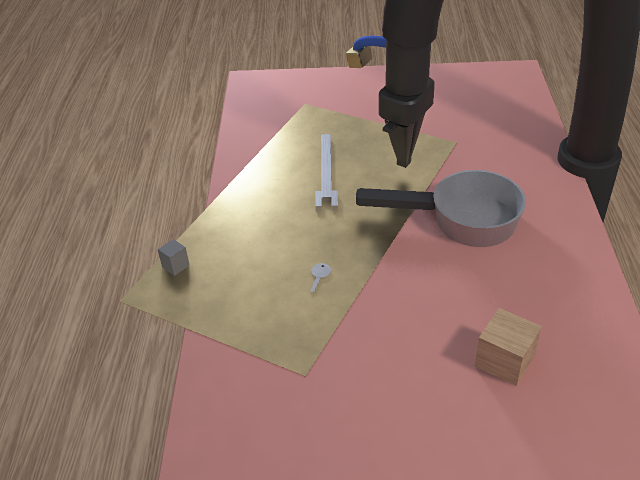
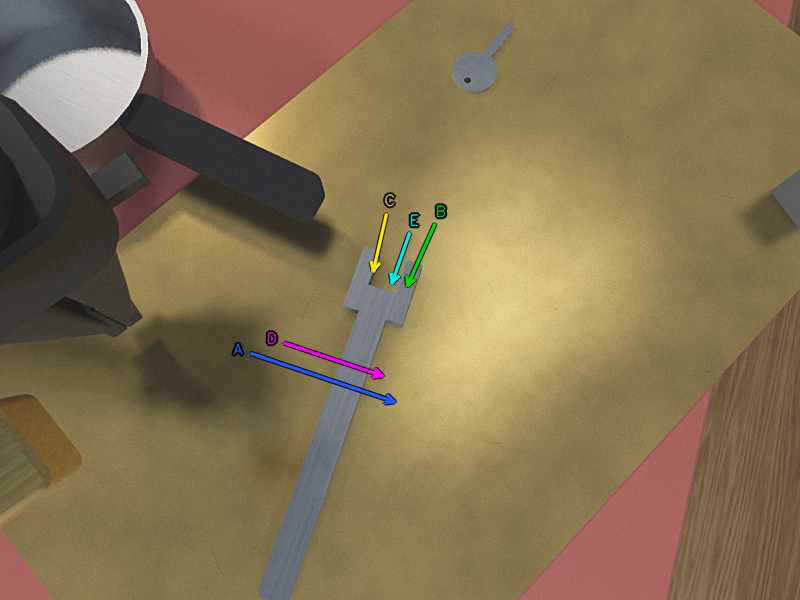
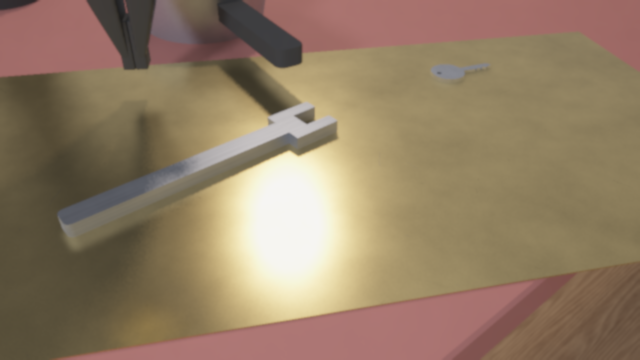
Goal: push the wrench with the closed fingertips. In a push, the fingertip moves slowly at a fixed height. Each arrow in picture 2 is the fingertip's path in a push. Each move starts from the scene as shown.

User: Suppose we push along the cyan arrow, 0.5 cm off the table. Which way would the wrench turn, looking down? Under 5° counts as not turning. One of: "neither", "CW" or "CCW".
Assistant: neither

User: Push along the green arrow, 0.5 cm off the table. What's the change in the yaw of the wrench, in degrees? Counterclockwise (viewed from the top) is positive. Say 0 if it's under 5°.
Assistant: 0

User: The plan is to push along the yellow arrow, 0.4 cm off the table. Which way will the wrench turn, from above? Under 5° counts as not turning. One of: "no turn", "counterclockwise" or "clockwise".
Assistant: no turn
